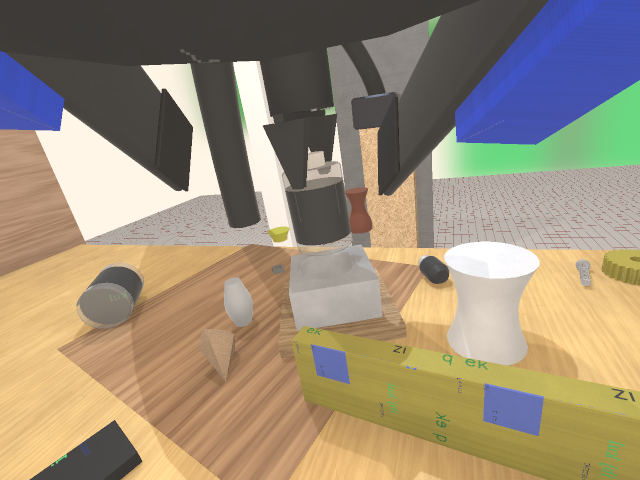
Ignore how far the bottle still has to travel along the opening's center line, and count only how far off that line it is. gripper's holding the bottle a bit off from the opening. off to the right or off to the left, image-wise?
to the right
